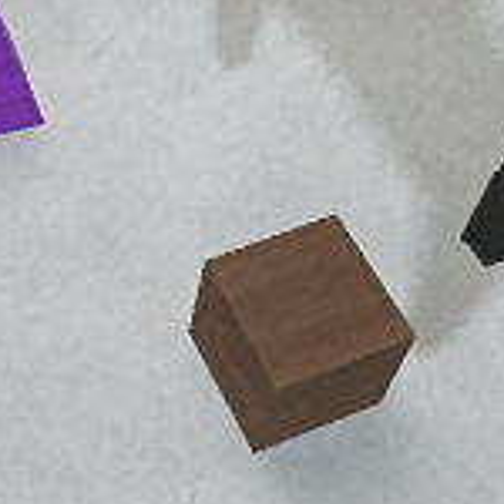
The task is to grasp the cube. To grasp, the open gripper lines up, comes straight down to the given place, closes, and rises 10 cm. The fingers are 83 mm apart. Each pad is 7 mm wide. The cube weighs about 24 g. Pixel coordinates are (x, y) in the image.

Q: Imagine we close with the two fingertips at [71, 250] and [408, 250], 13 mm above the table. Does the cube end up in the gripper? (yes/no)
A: no
